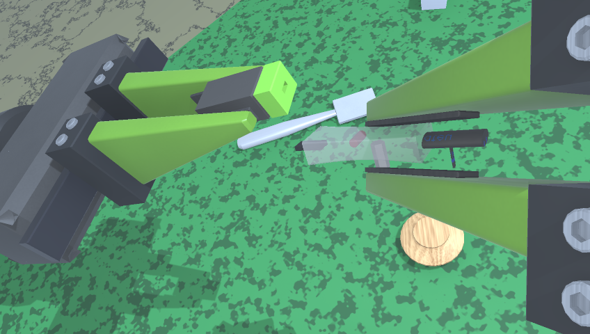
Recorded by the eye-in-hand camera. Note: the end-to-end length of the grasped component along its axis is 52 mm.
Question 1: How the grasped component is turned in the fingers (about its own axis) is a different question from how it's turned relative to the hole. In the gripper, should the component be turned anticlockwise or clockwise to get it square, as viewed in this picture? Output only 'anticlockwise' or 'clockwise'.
clockwise

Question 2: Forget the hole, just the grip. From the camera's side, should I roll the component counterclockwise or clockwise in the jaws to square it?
clockwise

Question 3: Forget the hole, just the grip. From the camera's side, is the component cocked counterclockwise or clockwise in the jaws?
counterclockwise

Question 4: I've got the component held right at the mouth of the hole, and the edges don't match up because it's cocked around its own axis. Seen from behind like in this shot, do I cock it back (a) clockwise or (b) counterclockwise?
b

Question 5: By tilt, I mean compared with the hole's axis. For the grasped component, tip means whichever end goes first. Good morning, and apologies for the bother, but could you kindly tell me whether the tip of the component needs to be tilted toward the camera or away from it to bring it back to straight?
Toward

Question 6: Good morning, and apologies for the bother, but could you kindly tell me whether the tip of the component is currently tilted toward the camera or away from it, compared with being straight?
Away

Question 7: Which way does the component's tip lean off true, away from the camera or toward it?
Away

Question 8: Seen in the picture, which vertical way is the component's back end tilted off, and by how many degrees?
Down, 6°

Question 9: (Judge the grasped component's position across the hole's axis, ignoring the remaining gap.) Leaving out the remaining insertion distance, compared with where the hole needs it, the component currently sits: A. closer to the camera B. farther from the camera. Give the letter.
A

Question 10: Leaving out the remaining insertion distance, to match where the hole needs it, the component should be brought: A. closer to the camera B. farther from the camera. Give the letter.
B

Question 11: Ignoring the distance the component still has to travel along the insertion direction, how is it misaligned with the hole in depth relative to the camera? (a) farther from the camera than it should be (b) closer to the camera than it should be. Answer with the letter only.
b

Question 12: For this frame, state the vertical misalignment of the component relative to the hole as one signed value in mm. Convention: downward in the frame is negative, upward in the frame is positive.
-18.5 mm

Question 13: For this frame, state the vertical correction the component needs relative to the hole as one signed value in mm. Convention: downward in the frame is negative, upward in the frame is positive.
+18.5 mm

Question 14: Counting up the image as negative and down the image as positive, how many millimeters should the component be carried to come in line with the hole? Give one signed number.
-18.5 mm
